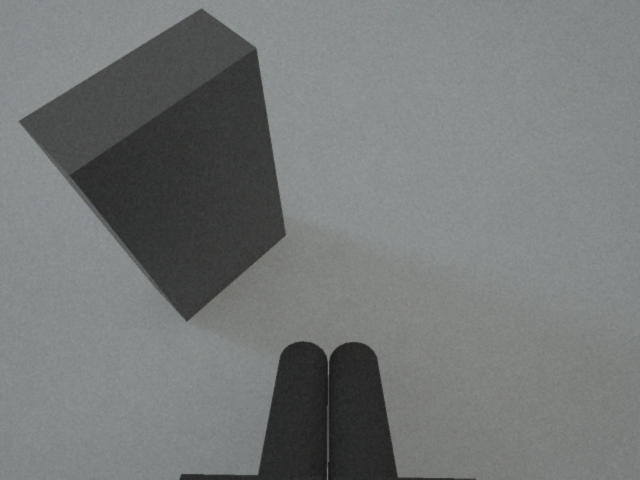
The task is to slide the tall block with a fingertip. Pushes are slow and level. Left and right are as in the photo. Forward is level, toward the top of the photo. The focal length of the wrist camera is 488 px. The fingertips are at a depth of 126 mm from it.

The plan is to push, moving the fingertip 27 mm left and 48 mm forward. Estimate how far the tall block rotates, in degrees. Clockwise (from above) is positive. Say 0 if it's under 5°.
-44

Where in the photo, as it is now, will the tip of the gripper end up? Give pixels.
(237, 215)

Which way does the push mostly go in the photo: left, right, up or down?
up

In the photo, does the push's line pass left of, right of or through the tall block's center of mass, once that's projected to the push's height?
Right of it

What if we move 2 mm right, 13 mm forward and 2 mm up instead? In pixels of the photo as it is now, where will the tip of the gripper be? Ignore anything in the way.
(336, 322)
